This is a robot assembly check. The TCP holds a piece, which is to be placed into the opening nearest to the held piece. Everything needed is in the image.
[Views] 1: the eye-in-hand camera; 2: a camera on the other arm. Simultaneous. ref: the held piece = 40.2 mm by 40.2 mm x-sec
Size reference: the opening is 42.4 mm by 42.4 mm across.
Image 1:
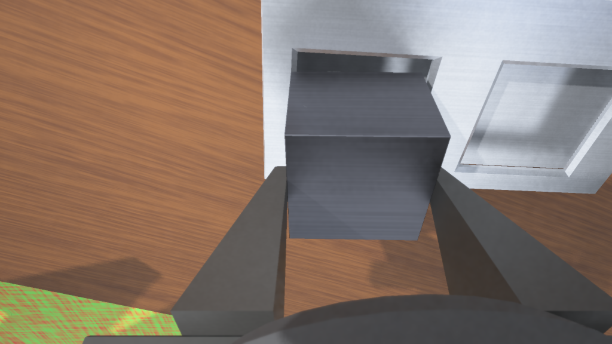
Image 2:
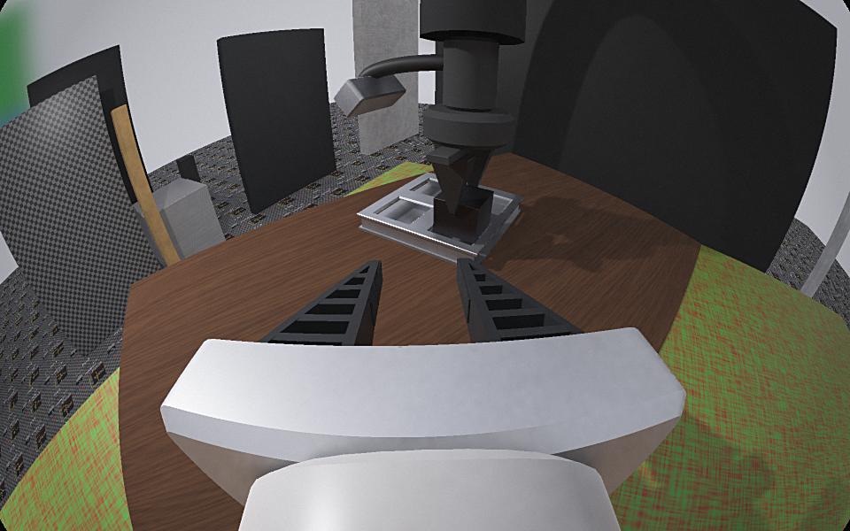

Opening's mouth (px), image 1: (356,116)
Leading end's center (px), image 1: (350,125)
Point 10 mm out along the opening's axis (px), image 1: (359,133)
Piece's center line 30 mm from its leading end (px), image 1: (358,186)
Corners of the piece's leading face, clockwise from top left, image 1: (291,71), (421,72), (399,170), (293,168)
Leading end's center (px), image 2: (462,226)
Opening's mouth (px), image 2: (460,226)
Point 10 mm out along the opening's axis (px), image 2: (461,217)
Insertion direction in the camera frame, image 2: [0.00, 0.79, 0.62]
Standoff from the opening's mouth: 2 mm
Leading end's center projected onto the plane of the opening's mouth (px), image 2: (462,228)
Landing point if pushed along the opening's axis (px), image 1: (350,122)

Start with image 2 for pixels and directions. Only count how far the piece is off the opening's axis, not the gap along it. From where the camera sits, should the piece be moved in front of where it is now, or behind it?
behind

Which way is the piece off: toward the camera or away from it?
Toward the camera, 3 mm.

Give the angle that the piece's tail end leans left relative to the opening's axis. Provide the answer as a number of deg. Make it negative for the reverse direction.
0

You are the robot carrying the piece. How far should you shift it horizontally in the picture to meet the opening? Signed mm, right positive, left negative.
-2 mm

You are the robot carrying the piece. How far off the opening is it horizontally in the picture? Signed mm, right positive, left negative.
+2 mm

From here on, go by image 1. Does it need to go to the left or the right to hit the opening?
right

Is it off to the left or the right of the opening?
left
